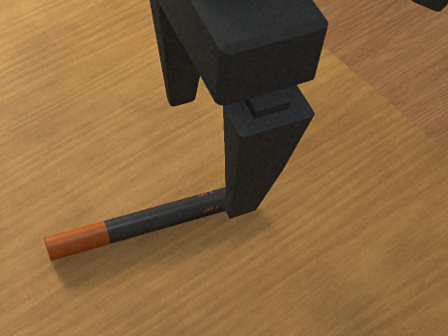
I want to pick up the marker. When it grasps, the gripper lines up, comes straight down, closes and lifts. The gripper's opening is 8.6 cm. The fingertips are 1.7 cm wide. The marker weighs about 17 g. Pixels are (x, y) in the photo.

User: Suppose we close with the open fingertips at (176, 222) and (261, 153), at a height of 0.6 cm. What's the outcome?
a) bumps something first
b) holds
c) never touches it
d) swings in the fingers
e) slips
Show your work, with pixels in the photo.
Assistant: Way in: a finger hits the marker at (169, 209).
Answer: a
